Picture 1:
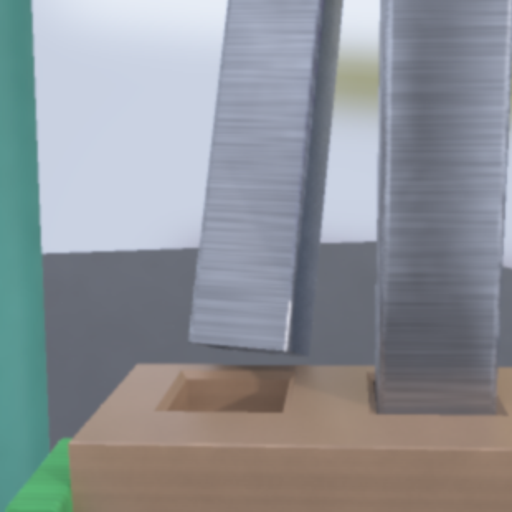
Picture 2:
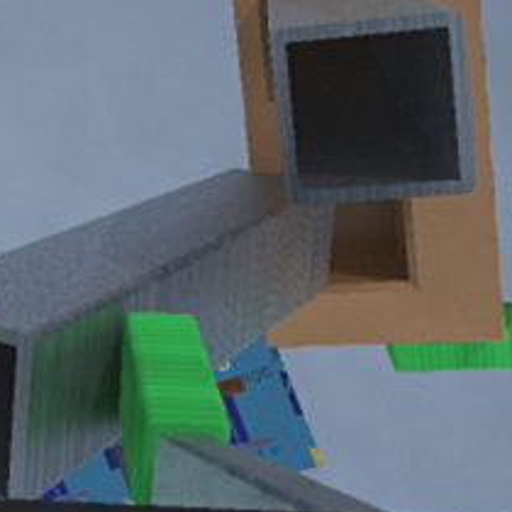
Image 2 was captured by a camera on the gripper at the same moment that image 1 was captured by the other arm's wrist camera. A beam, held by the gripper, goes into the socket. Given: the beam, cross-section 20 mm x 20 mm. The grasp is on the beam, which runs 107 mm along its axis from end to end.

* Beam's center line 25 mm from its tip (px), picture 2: (225, 255)
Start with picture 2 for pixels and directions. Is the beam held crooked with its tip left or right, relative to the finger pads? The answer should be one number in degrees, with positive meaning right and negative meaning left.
31
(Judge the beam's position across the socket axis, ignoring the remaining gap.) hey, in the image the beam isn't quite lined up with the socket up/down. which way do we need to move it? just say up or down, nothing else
down
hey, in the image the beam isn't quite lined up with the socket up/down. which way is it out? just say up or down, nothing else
up
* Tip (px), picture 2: (276, 228)
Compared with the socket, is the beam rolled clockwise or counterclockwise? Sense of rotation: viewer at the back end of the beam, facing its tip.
Clockwise
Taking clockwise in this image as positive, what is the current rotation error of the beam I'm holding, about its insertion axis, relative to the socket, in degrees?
+10°
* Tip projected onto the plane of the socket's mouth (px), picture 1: (251, 370)
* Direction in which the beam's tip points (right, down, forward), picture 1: [-0.10, 0.99, -0.12]
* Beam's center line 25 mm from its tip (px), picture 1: (264, 226)
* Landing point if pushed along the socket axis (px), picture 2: (276, 223)
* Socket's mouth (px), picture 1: (230, 389)
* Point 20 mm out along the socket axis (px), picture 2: (354, 263)
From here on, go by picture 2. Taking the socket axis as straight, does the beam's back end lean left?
Yes
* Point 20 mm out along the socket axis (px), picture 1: (227, 283)
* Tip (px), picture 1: (251, 349)
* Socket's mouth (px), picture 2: (346, 232)
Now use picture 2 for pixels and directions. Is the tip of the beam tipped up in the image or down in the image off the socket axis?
Down
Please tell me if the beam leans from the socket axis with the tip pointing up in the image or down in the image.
Down
